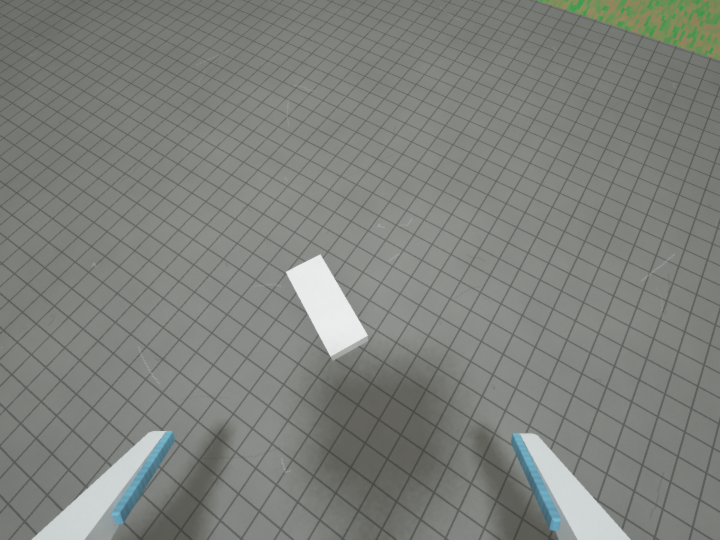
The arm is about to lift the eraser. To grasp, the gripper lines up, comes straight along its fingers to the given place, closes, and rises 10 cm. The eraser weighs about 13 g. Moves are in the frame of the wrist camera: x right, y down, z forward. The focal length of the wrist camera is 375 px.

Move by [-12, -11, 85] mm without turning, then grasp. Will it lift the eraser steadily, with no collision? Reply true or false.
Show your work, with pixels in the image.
Open fingertips: [229, 348] and [426, 348]
Their height above the table: 9 mm
Way in: clear.
The fingers overlap it by 6 mm from their tips.
They meet a corner or a slope.
That's too steep for friction to hold.
Answer: false

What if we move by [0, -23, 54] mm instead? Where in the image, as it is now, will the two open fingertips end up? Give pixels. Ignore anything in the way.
[230, 336] and [464, 336]

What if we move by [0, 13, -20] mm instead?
[140, 513] and [540, 518]
